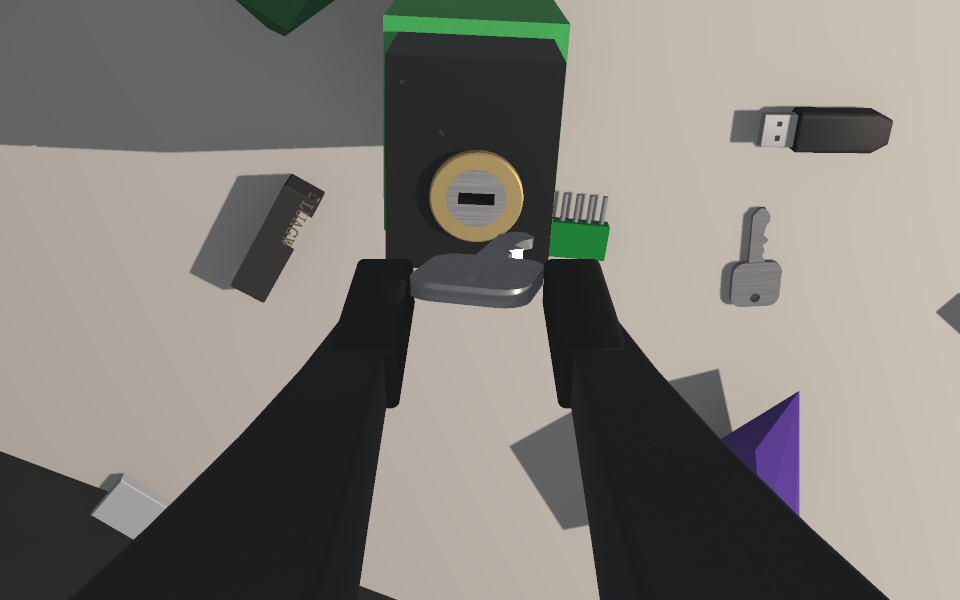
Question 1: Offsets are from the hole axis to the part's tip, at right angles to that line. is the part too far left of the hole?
no
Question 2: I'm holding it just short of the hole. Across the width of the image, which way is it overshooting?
To the right.
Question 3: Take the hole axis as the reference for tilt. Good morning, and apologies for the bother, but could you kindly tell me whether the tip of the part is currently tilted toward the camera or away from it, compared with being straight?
Away
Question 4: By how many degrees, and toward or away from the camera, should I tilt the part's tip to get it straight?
10.4 degrees, toward the camera.
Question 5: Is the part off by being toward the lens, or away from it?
Away from the lens, 1.2 mm.
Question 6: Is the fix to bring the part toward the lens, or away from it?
Toward the lens, 1.2 mm.
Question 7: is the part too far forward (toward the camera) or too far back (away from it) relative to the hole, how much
too far back, 1.2 mm
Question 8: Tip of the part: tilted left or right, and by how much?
Right by 14.4°
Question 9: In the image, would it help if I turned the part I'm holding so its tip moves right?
No
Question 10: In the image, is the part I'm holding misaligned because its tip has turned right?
Yes
